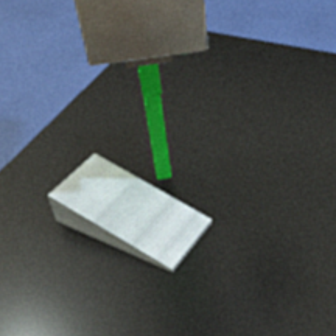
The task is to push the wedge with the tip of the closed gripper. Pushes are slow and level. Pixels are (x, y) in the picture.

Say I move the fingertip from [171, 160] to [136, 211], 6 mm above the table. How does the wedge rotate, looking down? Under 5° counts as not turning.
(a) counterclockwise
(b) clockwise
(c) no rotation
b
